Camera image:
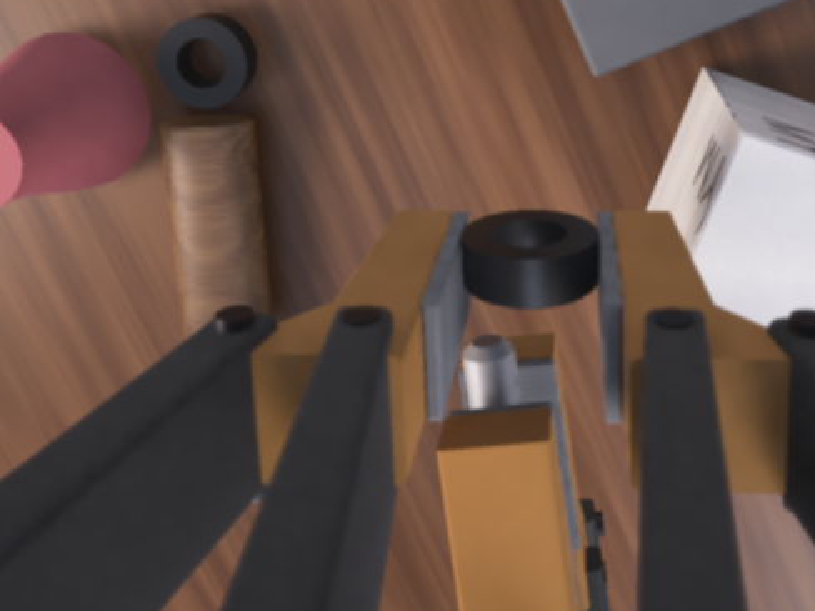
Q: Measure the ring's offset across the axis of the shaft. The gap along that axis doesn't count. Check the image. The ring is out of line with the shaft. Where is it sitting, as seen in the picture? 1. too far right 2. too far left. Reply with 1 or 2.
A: 1

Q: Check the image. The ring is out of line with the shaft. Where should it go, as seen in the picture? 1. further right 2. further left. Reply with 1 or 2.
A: 2

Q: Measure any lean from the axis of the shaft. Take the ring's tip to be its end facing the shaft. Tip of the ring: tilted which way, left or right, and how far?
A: 6° to the left

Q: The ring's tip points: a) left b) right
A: a

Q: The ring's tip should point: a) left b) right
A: b

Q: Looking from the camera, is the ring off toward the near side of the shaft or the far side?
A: Near side

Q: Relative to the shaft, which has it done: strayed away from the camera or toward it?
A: toward

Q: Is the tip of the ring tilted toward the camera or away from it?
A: away

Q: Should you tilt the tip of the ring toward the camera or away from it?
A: toward
